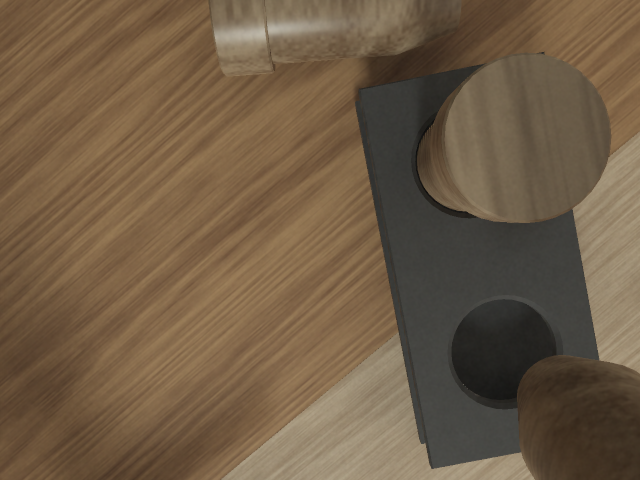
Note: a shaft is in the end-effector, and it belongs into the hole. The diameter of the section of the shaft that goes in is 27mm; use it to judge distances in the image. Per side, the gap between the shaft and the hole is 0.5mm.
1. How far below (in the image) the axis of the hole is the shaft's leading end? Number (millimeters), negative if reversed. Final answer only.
1.0
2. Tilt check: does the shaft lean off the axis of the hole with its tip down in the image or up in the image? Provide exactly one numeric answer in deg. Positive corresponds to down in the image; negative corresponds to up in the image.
-7.2
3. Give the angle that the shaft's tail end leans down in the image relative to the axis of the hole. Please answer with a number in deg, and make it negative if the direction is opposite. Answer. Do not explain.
7.2
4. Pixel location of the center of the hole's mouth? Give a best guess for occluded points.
(505, 352)
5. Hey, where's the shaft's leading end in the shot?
(559, 395)
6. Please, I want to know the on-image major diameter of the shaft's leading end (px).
85
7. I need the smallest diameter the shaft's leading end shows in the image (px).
78
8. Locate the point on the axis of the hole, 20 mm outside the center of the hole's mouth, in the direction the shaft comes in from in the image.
(530, 372)
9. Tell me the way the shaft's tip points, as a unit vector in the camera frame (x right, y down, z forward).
[0.00, -0.17, 0.99]
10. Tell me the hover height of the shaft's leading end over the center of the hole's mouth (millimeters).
34.6
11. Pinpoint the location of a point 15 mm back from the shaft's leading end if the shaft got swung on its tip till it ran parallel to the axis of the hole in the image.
(590, 419)
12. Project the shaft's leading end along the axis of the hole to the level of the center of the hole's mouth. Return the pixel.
(508, 356)
